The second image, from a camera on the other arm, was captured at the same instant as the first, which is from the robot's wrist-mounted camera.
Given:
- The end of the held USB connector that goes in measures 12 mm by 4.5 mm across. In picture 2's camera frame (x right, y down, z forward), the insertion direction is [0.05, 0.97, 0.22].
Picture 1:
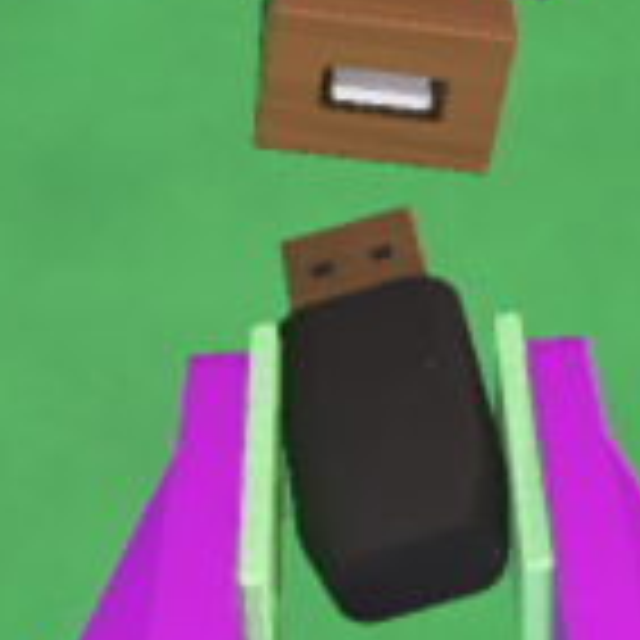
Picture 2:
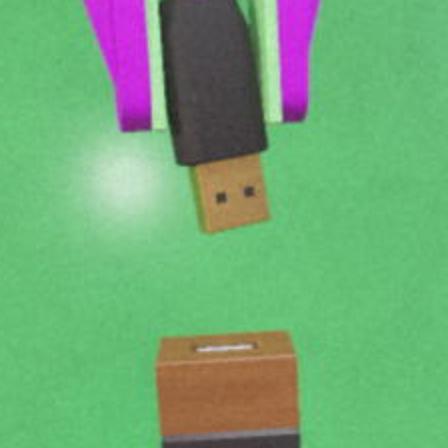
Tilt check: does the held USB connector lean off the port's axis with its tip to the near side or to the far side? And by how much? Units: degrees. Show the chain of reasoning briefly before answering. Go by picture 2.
If it were straight, the held USB connector would be seen about 82° from end-on
It's seen about 82° from end-on
Its rear end leans 82 - 82 = 0°
Final answer: 0 degrees

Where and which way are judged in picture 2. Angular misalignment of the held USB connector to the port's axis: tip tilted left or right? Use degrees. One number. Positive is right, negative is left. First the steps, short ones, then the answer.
Tip at (235, 226)
30 mm back along its center line: (204, 51)
If it were straight, that would be at (225, 49)
The difference has a component of 21.4 px left
At about 6.01 px/mm, that's 21.4 / 6.01 = 3.6 mm
Its rear end leans asin(3.6 / 30) = 7° that way, so its tip points right
Final answer: 7

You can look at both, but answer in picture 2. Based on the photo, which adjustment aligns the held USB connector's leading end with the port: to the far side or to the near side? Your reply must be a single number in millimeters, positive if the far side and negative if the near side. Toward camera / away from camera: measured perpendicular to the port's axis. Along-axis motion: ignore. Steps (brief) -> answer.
Picture 2: tip at (235, 226), port at (225, 345)
Picture 1: tip at (349, 241), port at (383, 94)
Let g be the gap along the axis, d the offset away from picture 2's camera, and s the offset to the right in picture 2
s ≈ 3.1 mm
In picture 2 it looks 20.7 mm out along the axis: 0.96 g + 0.28 d = 20.7
In picture 1 it looks 12.8 mm out along the axis: 0.53 g + 0.83 d - 0.18 s = 12.8
Solving: g = 20.7 mm, d = 2.9 mm
Final answer: -2.9

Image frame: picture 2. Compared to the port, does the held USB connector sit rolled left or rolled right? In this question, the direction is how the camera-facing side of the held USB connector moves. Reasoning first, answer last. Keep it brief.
Across its tip, its midline runs from (204, 233) to (265, 219)
Matched to the port, that would run from (201, 232) to (269, 220)
So it's rolled about 23° right
Final answer: right

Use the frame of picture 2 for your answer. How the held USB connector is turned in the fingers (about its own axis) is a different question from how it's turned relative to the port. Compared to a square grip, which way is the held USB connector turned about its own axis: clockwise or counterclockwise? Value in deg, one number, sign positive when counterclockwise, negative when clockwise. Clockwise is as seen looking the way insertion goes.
12

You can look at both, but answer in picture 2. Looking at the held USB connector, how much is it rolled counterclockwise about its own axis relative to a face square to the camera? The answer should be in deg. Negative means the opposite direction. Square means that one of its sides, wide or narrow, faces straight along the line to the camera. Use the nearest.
23

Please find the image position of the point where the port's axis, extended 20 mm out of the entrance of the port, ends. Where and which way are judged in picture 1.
(389, 213)

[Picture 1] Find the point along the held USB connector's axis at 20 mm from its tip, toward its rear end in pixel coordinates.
(381, 393)

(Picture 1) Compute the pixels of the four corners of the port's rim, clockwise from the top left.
(323, 65), (450, 80), (441, 123), (316, 108)

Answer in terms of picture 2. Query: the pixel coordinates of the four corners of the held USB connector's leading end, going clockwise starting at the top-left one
(199, 233), (260, 218), (271, 219), (209, 234)

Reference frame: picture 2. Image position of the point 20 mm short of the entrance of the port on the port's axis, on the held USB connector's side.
(218, 234)

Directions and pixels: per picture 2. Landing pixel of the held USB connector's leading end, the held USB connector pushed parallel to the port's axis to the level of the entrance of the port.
(242, 339)

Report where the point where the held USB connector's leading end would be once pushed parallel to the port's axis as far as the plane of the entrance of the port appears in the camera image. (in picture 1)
(347, 115)
